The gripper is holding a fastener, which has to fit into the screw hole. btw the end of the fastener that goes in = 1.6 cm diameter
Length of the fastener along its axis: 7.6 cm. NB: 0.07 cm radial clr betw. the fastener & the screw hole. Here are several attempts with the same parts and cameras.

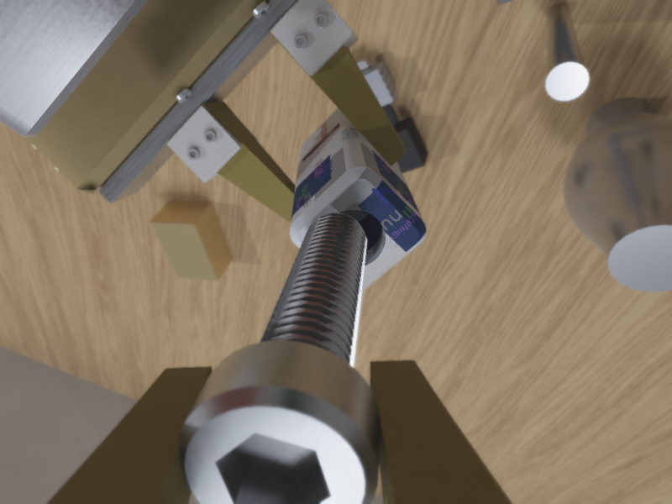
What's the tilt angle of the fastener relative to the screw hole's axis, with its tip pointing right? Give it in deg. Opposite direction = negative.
+7
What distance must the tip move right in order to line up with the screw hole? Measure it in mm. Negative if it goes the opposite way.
+4
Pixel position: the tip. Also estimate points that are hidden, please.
(336, 240)

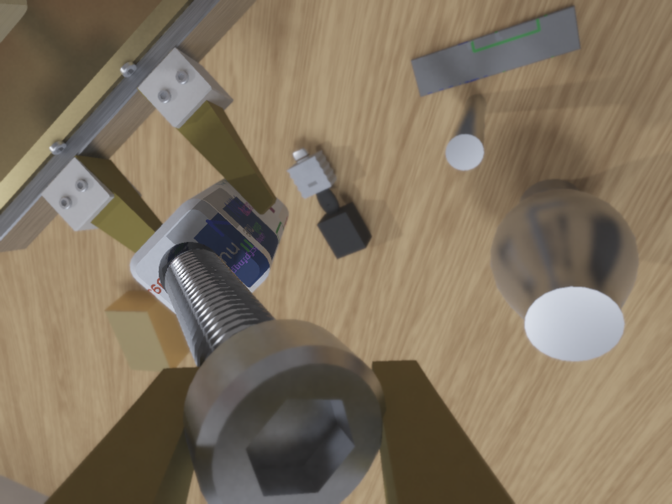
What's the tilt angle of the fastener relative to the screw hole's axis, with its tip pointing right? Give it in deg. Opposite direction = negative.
-23
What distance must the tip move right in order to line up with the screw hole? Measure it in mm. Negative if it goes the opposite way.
-2
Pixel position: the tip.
(196, 278)

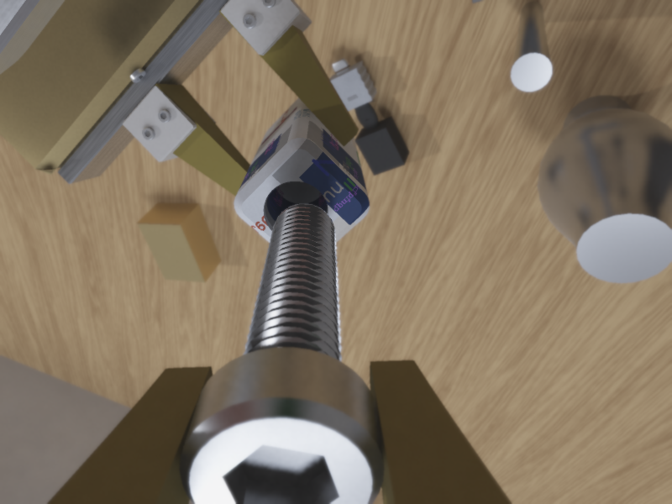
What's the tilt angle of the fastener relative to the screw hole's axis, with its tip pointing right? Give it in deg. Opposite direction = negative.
0
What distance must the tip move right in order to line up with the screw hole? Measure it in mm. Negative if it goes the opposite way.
-3
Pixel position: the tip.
(304, 231)
